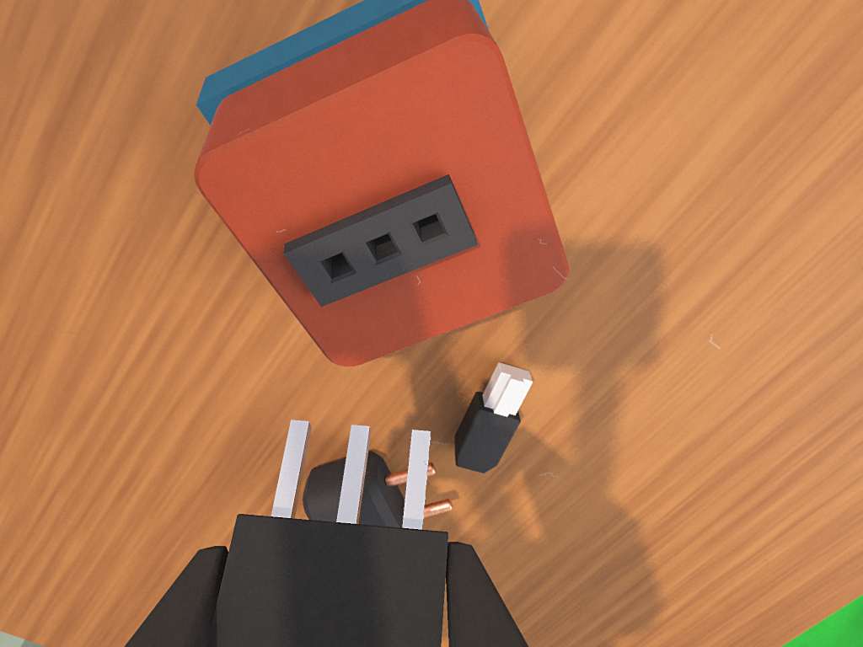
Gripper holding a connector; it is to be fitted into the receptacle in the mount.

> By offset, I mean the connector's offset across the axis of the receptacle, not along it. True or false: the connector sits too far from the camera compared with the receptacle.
True
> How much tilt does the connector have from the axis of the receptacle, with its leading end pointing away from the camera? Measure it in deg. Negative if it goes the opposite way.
-19
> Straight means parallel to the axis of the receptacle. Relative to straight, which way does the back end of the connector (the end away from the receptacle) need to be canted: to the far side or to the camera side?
Camera side
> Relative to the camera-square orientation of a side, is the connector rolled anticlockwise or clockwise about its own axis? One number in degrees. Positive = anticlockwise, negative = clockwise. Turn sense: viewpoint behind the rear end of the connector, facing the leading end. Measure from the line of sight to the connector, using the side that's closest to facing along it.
+8
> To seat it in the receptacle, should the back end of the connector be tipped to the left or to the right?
right
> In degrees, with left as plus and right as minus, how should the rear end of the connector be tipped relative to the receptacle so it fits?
-10°
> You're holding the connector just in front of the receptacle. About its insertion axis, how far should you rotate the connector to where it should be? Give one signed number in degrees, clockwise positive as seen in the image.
-23°
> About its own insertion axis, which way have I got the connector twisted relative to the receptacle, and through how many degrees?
Clockwise, through 23 degrees.
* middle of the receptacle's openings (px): (382, 249)
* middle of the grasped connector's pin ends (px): (361, 428)
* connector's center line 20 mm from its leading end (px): (346, 532)
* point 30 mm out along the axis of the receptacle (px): (389, 334)
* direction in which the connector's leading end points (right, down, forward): [0.08, -0.86, 0.50]
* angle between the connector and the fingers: 20°
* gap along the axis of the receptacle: 41.7 mm
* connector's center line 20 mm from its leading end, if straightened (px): (364, 518)
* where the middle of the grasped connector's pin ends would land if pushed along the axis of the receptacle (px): (356, 298)
